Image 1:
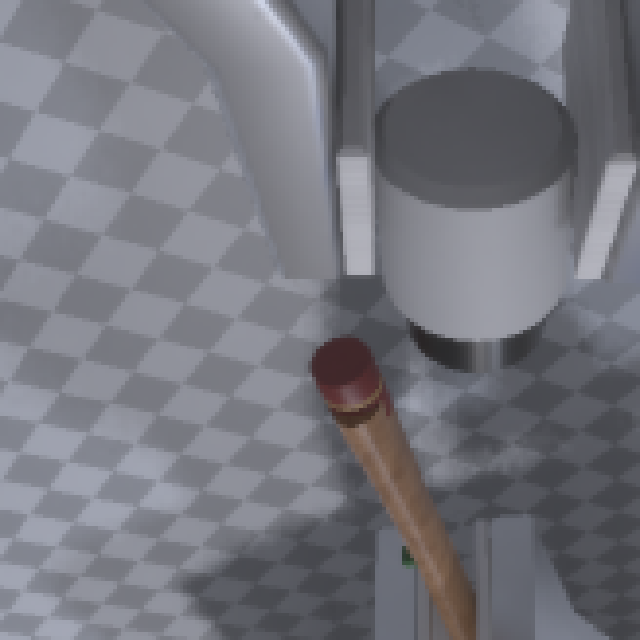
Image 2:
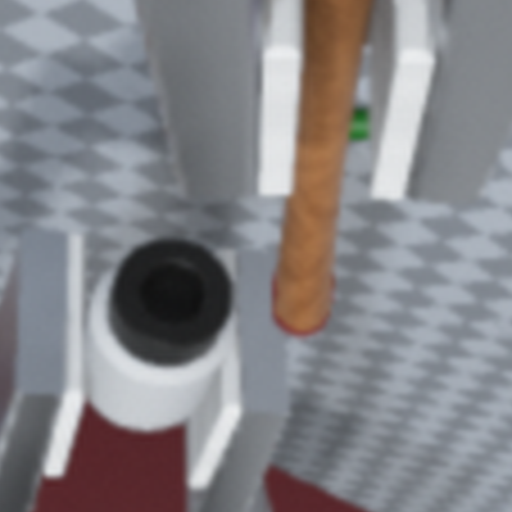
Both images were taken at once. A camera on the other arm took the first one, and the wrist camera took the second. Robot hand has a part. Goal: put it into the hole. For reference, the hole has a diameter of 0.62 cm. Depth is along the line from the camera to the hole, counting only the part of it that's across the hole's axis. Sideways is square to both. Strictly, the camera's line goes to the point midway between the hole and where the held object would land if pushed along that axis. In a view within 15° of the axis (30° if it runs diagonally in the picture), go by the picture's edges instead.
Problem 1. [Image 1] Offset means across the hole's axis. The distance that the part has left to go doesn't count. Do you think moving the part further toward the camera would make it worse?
Yes

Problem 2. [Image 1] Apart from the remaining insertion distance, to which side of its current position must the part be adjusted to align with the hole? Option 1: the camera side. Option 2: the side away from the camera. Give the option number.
2

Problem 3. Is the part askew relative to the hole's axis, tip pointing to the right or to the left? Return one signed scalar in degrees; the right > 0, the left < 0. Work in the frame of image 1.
-10

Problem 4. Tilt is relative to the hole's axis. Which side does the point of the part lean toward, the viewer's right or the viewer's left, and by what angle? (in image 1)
The viewer's left, 10°

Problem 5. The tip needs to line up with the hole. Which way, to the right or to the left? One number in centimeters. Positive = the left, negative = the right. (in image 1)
-1.21
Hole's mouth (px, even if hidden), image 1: (476, 319)
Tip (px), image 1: (339, 360)
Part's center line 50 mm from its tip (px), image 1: (453, 595)
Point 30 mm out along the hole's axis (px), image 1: (478, 490)
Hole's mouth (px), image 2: (174, 291)
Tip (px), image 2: (300, 311)
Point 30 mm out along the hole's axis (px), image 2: (227, 155)
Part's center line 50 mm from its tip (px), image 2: (329, 45)
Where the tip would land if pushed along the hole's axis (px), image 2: (294, 320)
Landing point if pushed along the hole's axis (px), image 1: (336, 343)
